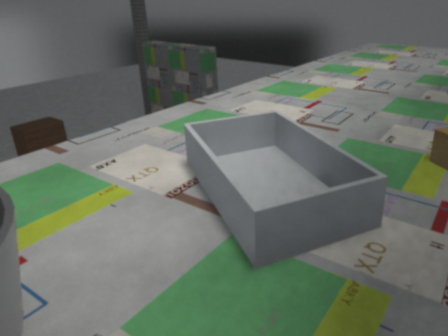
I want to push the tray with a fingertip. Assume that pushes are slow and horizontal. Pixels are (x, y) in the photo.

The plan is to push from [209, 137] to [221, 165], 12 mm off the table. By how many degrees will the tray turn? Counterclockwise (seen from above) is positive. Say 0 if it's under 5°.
11
